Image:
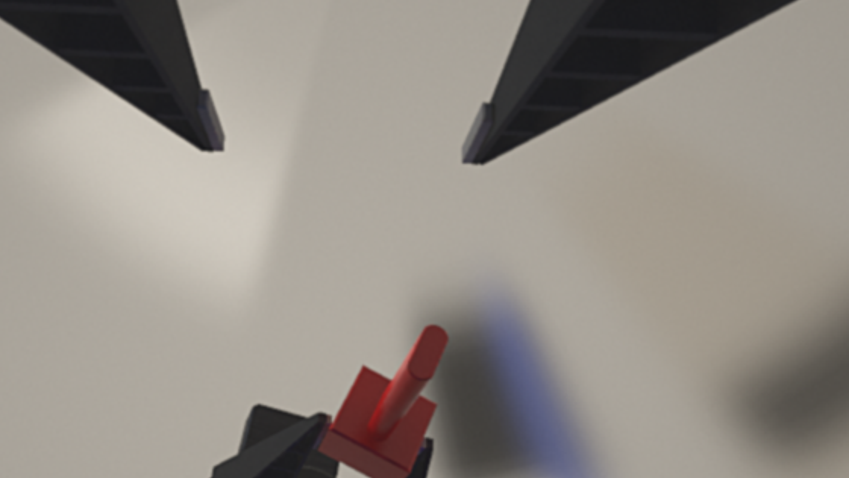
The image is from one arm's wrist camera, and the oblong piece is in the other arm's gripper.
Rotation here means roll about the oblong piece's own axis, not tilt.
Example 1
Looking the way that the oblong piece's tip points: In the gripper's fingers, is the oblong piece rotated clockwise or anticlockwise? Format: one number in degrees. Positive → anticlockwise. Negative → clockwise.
20
